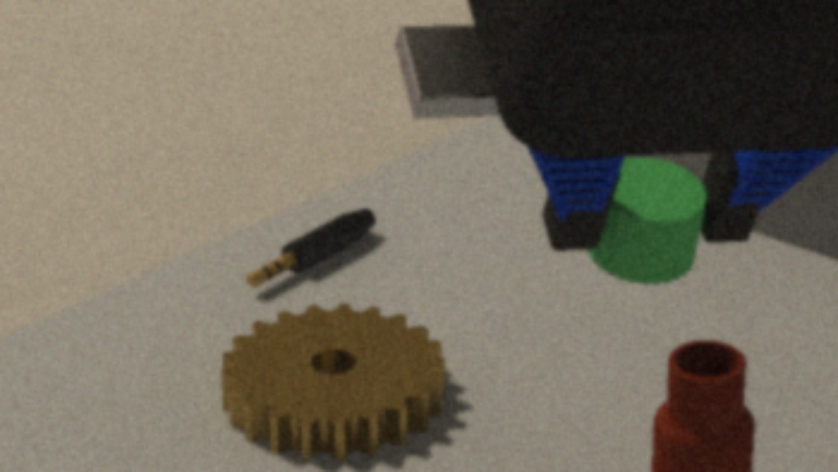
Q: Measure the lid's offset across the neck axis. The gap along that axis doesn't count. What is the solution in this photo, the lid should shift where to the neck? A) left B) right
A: B
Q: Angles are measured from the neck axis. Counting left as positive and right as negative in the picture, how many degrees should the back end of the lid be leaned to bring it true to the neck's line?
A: 7°
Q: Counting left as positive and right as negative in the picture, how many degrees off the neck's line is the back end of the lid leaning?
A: -7°
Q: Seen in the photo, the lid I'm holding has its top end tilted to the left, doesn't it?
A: No
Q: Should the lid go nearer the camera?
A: No
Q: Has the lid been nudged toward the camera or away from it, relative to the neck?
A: Toward it
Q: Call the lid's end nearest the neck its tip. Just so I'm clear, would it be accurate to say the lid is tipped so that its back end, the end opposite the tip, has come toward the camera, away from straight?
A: Yes
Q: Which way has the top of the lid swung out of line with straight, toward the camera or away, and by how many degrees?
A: Toward the camera, 5°
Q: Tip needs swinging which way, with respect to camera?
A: Toward the camera.
